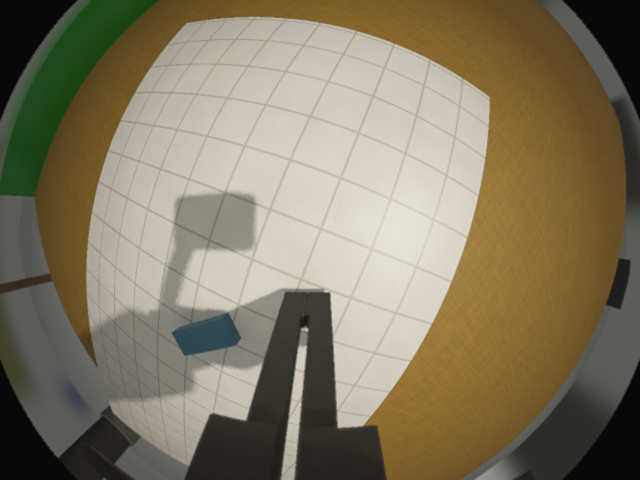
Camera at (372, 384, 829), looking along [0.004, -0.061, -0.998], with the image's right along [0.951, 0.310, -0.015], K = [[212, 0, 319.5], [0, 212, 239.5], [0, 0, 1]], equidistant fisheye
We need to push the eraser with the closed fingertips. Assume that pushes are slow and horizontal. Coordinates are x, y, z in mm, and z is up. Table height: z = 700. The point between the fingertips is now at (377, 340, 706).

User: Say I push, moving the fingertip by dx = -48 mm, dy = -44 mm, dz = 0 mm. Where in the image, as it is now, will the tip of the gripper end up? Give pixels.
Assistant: (223, 329)

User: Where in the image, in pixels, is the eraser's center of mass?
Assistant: (204, 336)

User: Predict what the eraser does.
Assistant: It slides along with almost no turn.

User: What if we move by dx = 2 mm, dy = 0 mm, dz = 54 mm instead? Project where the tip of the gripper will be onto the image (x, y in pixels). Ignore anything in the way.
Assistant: (304, 347)

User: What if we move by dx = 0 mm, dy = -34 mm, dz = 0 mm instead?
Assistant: (292, 343)

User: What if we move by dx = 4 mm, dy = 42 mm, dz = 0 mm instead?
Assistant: (336, 234)

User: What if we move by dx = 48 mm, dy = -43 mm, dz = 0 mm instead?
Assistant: (355, 370)
